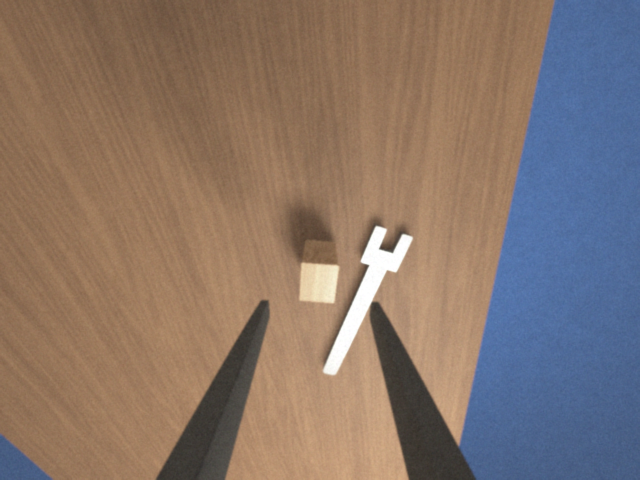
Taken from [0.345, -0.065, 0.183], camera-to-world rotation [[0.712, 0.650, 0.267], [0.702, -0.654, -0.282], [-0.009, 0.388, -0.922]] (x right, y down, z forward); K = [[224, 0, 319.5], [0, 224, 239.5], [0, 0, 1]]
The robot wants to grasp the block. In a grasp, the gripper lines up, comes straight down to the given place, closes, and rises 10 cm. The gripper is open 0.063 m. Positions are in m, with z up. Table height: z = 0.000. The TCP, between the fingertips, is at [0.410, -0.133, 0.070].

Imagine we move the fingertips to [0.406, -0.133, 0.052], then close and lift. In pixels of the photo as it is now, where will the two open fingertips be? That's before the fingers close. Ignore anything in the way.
[270, 286] and [360, 288]

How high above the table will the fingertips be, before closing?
0.052 m

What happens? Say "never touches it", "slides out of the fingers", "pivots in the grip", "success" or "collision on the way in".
never touches it

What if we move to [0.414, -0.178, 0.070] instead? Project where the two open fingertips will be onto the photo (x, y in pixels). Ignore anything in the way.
[231, 347] and [323, 349]
